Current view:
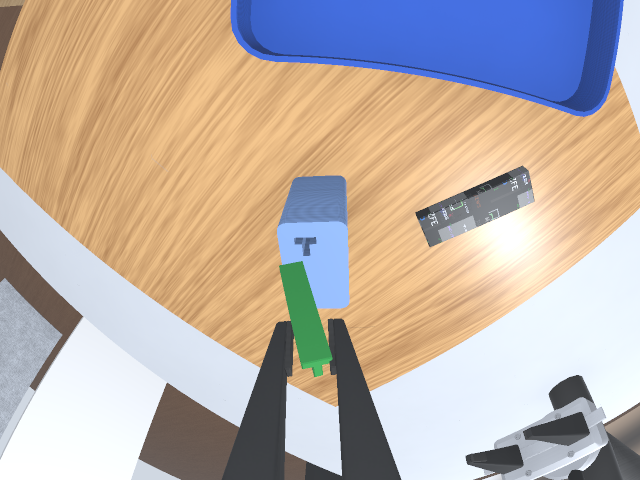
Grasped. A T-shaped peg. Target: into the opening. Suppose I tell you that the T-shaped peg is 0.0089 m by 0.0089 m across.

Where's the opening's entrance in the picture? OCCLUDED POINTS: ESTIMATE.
(305, 246)
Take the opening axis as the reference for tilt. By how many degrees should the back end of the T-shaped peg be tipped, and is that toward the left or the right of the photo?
17°, toward the left.
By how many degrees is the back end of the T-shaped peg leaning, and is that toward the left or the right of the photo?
17°, toward the right.
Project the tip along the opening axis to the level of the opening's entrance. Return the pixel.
(296, 246)
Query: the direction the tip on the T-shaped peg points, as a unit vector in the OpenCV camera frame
[-0.23, -0.56, 0.79]
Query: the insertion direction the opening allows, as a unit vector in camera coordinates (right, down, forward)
[0.05, -0.54, 0.84]
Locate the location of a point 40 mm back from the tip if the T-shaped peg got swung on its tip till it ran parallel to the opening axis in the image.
(275, 357)
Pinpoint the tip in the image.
(291, 271)
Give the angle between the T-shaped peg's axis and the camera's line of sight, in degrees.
41°
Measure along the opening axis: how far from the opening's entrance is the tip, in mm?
16.9 mm
